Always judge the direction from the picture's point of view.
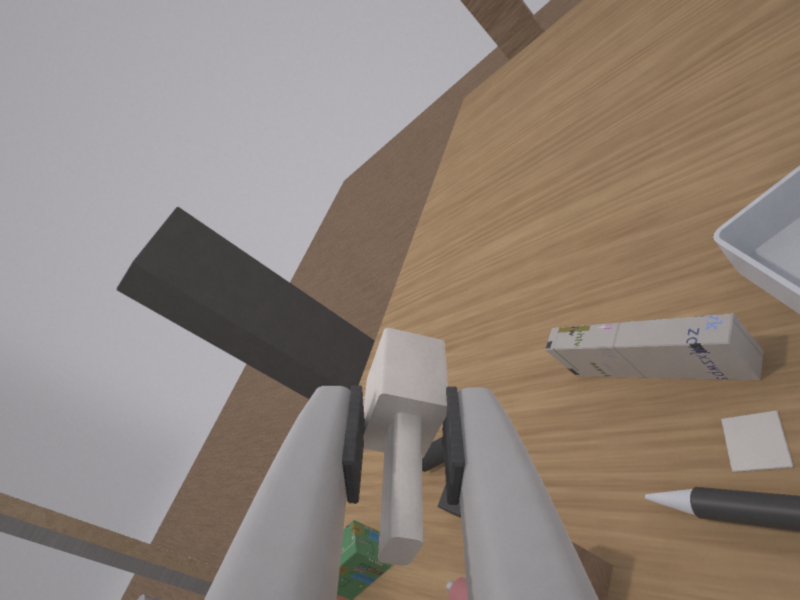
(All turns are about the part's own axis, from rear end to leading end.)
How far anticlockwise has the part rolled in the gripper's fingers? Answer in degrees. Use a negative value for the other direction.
-16
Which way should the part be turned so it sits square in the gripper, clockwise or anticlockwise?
anticlockwise
